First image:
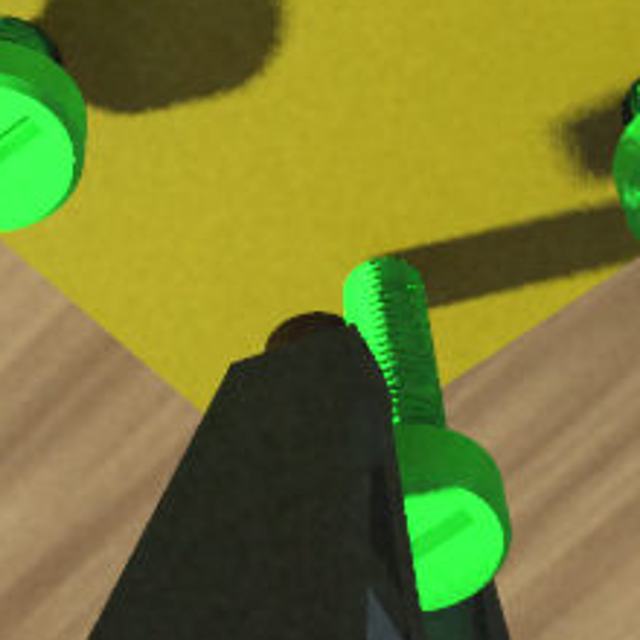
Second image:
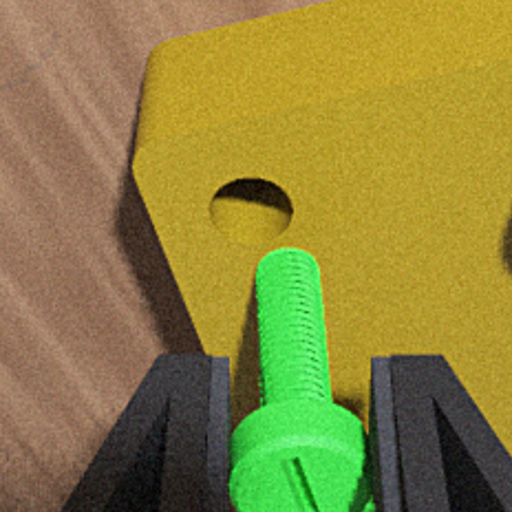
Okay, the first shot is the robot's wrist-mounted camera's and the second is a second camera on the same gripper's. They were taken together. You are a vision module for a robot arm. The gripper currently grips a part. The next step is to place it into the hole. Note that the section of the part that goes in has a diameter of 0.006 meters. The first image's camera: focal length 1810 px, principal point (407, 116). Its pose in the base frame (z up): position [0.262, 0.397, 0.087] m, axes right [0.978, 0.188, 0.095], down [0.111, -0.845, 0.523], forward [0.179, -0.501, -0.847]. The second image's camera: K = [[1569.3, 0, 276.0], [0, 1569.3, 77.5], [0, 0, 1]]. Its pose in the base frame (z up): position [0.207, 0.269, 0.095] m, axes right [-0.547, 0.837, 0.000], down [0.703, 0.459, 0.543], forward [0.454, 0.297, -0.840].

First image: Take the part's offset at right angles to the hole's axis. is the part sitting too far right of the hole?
yes
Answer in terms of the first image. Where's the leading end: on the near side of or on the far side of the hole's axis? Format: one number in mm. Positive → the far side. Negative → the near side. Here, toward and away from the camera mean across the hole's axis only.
-5
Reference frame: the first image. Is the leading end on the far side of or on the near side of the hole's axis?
near side
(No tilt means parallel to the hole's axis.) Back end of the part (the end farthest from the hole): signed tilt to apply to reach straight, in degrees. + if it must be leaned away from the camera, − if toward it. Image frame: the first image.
2°
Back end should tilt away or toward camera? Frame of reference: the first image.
away
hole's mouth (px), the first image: (315, 352)
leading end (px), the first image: (383, 289)
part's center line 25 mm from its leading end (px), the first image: (414, 531)
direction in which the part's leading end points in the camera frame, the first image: [-0.09, -0.49, 0.87]
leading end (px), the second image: (287, 271)
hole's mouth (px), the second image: (251, 211)
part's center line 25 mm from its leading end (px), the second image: (301, 477)
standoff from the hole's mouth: 0 mm
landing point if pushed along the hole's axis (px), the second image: (287, 269)
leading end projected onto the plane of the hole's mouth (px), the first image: (383, 287)
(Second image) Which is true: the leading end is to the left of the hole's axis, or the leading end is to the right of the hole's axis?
right
